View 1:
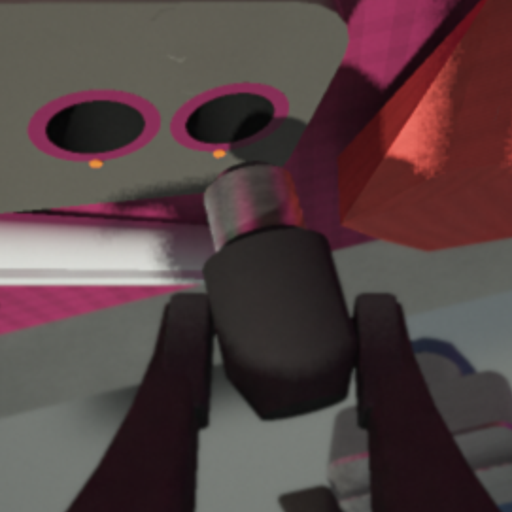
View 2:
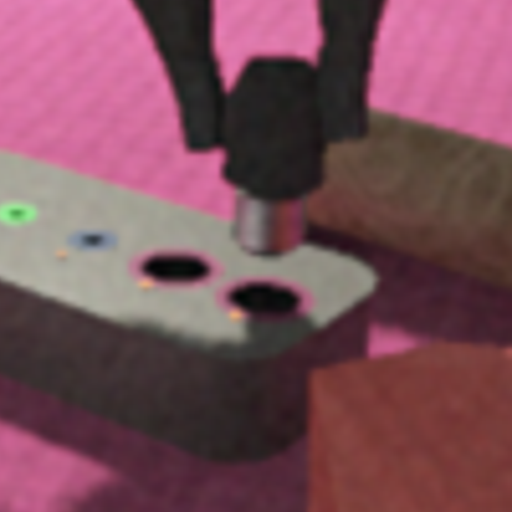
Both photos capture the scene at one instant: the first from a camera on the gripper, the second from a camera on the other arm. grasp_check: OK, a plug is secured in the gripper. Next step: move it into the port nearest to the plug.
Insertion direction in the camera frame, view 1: [-0.24, -0.94, 0.25]
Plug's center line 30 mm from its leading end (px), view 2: [277, 98]
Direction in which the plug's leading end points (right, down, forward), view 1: [-0.24, -0.92, 0.31]
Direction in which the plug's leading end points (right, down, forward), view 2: [-0.03, 0.95, 0.30]
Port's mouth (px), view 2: [264, 298]
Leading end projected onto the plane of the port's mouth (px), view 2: [264, 298]
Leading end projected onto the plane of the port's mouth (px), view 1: [230, 119]
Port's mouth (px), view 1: [230, 119]
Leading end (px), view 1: [245, 178]
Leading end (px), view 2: [267, 248]
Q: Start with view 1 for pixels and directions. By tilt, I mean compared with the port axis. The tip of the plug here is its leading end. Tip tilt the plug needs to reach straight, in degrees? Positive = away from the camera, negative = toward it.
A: -3°
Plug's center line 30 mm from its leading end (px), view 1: [292, 360]
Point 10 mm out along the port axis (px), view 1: [244, 175]
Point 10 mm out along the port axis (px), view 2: [266, 251]
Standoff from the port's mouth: 10.7 mm
